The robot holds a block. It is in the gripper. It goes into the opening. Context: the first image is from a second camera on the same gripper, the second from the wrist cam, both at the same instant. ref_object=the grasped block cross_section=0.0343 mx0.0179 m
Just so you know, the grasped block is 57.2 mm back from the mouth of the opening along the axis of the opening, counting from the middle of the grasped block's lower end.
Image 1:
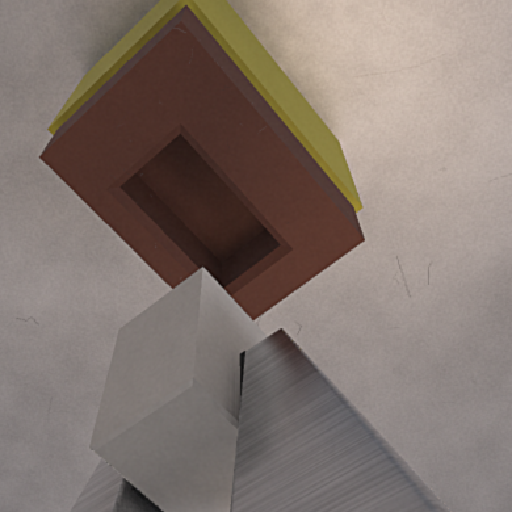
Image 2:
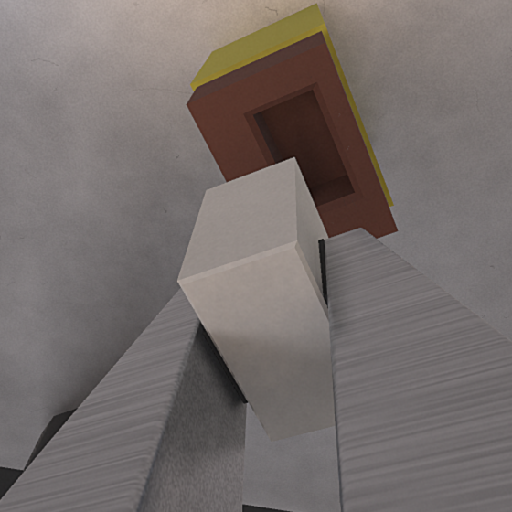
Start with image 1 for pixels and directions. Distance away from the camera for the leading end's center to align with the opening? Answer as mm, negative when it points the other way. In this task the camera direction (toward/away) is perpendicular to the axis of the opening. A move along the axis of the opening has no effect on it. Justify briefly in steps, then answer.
Image 1: leading end at [228, 366], opening at [201, 219]
Image 2: leading end at [284, 246], opening at [305, 157]
Let g be the gap along the axis, d the offset away from image 1's camera, and s the offset to the right in image 1
s ≈ 6.8 mm
In image 1 it looks 23.7 mm out along the axis: 0.4 g + 0.92 d - 0.04 s = 23.7
In image 2 it looks 17.3 mm out along the axis: 0.37 g - 0.84 d - 0.4 s = 17.3
Solving: g = 57.0 mm, d = 1.3 mm
=> -1.3
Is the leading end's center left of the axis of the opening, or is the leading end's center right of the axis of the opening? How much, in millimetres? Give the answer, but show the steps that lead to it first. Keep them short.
Leading end at [228, 366], opening at [201, 219]
Gap along the axis ≈ 57.2 mm
Pushed straight in, it lands at [230, 227]
Its miss has a component of 29.4 px right
Scale that way ≈ 4.35 px/mm
Offset = 29.4 / 4.35 = 6.8 mm
=> Right, 6.8 mm
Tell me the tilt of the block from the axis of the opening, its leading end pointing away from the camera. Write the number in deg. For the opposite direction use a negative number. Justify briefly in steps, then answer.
If it were straight, the block would be seen about 34° from end-on
It's seen about 34° from end-on
Its back end leans 34 - 34 = 0°
=> 0
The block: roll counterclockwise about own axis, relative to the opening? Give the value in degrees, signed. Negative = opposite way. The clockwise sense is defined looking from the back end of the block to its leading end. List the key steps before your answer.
Across its leading end, its midline runs from [190, 391] to [268, 340]
Matched to the opening, that would run from [191, 392] to [267, 339]
So it's rolled about 1° clockwise
=> -1
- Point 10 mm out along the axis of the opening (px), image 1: [199, 238]
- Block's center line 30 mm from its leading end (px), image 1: [225, 492]
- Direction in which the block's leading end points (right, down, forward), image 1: [0.04, -0.54, 0.84]
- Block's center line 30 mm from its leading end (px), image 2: [282, 351]
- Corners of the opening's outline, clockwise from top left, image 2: [252, 116], [313, 91], [355, 195], [299, 216]
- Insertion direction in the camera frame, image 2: [0.05, -0.45, 0.89]
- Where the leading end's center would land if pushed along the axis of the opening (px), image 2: [286, 145]
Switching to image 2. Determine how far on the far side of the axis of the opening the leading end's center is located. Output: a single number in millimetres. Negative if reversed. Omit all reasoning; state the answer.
-4.0
